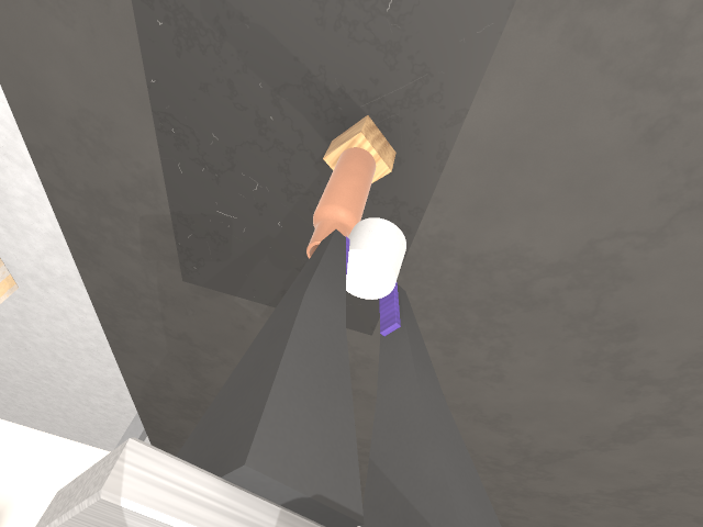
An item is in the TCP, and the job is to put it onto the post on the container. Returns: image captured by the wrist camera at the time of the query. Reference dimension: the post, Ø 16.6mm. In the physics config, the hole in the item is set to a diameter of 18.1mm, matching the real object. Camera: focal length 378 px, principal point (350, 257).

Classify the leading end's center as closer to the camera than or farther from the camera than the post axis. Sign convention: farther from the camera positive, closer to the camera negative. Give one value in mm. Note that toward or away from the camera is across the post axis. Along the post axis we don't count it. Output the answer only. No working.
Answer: -32.6
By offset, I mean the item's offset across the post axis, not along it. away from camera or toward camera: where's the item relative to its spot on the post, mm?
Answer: toward camera, 32.6 mm
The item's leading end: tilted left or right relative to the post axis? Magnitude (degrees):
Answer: 7° right
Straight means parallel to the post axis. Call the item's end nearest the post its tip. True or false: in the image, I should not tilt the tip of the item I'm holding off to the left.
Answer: False
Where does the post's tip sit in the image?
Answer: (323, 255)
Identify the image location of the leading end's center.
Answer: (378, 242)
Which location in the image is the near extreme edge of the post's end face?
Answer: (326, 242)
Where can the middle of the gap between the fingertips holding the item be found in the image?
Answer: (365, 264)
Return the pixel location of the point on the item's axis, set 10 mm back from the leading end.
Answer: (371, 257)
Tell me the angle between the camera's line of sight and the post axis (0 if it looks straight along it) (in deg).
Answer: 45
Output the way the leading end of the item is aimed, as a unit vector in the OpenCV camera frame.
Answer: [0.29, -0.59, 0.76]
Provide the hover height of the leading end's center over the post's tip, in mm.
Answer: 17.3
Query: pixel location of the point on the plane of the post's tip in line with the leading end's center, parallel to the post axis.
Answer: (384, 214)
